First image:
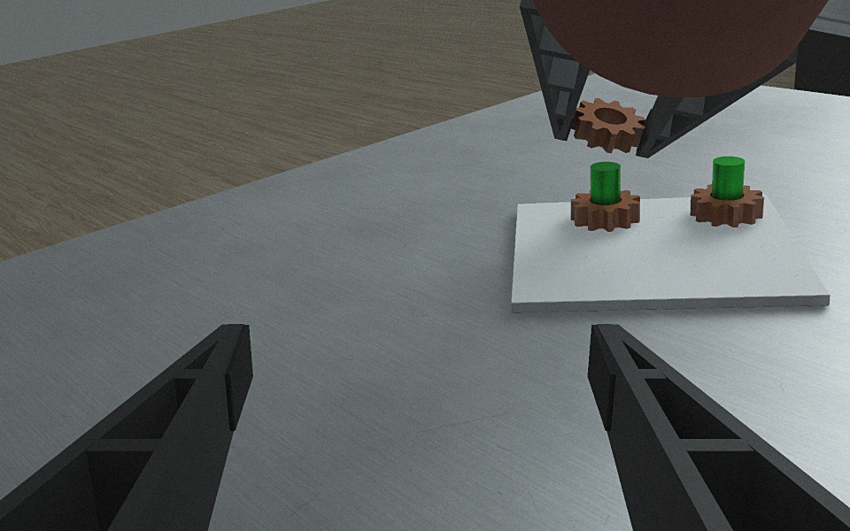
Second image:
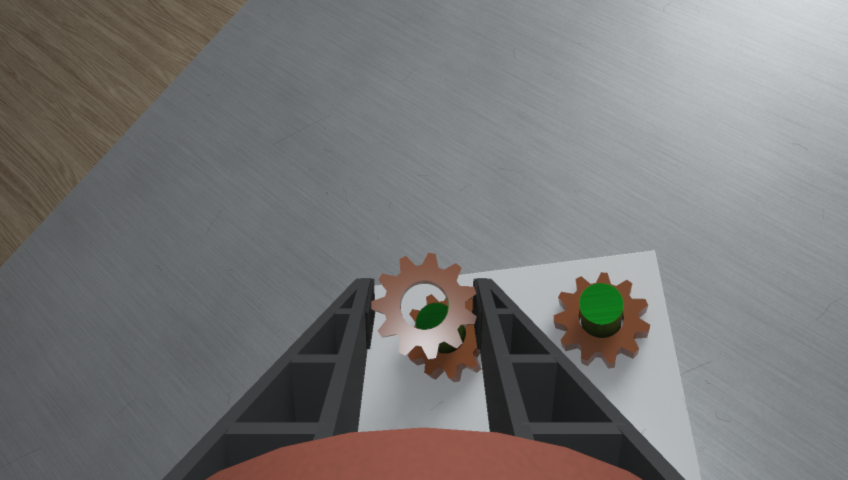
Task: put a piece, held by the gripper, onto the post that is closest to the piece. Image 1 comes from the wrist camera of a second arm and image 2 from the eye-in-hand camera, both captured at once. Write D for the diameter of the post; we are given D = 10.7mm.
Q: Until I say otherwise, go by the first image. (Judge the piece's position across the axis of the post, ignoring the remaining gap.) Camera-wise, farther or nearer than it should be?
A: Farther

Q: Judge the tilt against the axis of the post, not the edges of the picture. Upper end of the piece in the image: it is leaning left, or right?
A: right

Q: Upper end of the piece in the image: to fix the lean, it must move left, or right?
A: left

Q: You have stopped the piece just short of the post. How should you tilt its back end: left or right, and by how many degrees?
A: Left, 14°

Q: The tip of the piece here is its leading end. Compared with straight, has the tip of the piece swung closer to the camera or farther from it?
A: farther

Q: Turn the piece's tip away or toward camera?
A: toward

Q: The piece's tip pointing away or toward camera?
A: away
